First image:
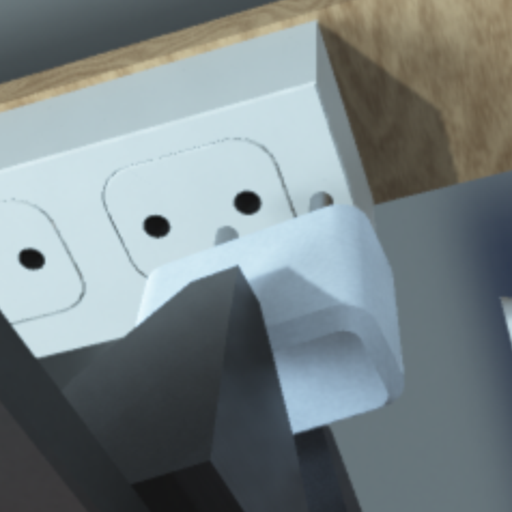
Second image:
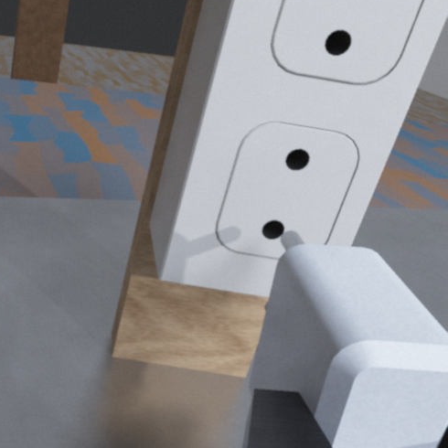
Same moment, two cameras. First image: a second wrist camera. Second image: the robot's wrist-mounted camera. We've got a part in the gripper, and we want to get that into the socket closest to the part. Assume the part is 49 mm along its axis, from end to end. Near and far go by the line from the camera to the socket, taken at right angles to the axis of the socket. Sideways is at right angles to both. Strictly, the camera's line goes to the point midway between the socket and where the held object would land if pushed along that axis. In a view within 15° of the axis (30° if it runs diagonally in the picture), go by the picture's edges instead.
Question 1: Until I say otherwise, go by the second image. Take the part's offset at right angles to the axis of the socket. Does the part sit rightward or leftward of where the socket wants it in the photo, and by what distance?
Leftward, 10.0 mm

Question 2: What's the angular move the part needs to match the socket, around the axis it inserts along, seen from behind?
6 degrees clockwise

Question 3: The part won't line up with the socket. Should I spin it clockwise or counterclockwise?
Spin it 6° clockwise.

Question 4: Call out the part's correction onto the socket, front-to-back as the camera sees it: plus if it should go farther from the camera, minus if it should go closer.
-11.9 mm

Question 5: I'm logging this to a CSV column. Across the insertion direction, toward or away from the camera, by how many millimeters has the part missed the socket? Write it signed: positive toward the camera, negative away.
-11.9

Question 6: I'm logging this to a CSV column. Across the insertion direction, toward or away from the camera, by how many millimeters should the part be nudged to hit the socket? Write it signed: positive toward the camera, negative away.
11.9
